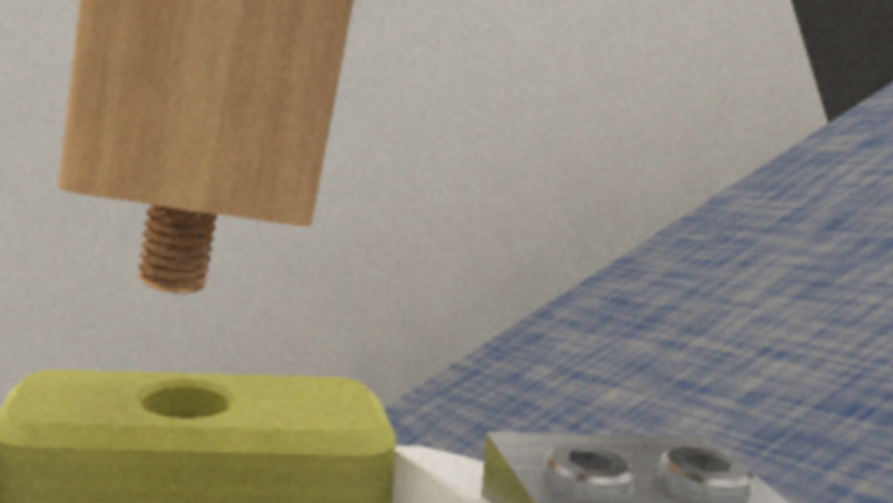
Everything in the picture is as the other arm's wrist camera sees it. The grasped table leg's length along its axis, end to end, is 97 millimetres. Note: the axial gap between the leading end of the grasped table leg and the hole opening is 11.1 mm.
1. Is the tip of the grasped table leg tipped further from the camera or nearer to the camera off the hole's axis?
further

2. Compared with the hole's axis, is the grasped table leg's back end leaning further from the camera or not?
no

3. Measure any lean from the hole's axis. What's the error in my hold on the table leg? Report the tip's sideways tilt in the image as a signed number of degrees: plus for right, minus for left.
-7°

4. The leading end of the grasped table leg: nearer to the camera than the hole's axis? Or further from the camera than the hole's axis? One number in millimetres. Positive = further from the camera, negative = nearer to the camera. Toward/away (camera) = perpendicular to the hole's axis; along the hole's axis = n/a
7.0
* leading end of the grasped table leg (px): [171, 280]
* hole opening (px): [185, 397]
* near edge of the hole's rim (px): [185, 415]
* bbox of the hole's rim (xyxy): [141, 381, 229, 415]
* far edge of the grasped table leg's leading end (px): [172, 268]
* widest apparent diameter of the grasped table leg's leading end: 68 px
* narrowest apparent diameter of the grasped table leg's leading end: 25 px
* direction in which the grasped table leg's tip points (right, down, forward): [-0.15, 0.94, 0.31]
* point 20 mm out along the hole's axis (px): [188, 216]
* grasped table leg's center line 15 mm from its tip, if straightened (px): [173, 148]
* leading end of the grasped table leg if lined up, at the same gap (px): [187, 299]
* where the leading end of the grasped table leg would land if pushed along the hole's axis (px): [170, 373]
